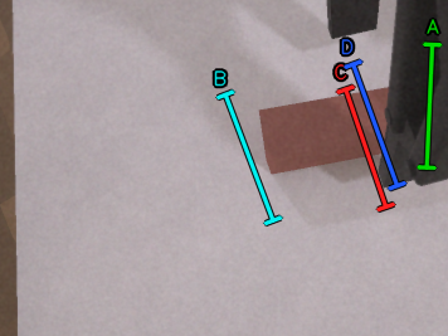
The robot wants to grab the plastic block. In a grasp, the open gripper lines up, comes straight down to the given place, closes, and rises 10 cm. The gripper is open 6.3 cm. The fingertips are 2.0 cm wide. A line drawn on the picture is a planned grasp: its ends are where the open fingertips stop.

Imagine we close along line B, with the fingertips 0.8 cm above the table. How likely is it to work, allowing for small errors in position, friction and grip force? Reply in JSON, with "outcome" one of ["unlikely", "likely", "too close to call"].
{"outcome": "unlikely"}
